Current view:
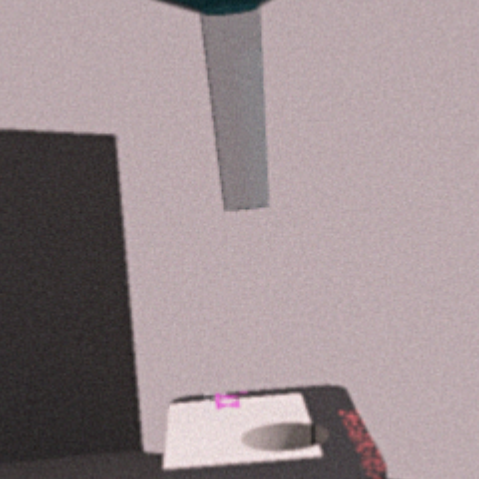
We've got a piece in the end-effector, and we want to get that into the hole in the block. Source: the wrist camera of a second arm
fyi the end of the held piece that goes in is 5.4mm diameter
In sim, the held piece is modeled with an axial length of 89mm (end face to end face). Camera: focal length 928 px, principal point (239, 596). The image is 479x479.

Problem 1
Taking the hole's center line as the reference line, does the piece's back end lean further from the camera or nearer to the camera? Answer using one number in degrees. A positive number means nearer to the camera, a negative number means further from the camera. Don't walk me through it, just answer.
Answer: -4
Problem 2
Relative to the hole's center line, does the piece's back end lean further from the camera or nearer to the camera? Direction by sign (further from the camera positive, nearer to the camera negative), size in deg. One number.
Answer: 4
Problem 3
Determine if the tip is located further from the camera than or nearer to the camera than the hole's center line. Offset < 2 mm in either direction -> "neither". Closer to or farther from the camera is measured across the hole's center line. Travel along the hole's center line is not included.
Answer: further
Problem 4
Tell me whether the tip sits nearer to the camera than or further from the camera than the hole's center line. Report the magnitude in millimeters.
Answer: 3.9 mm further
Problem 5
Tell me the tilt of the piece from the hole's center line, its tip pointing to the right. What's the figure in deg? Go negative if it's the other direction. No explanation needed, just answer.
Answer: 1
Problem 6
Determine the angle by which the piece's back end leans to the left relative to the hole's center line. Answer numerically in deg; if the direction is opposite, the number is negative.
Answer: 1
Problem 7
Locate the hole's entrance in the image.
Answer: (284, 436)
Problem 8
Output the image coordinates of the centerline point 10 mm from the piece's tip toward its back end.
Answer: (236, 90)
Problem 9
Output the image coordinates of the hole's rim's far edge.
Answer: (283, 422)
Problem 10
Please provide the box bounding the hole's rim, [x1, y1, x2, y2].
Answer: [240, 422, 329, 451]
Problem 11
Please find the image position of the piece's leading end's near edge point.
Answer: (246, 209)
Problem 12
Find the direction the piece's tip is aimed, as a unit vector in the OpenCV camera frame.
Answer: [0.09, 0.91, 0.41]
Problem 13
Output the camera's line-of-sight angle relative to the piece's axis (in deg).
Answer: 88
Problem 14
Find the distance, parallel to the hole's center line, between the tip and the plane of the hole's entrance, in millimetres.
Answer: 21.5 mm
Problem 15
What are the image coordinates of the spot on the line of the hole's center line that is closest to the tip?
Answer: (273, 211)
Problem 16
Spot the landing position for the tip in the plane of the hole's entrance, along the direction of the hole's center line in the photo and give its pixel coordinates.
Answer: (260, 425)
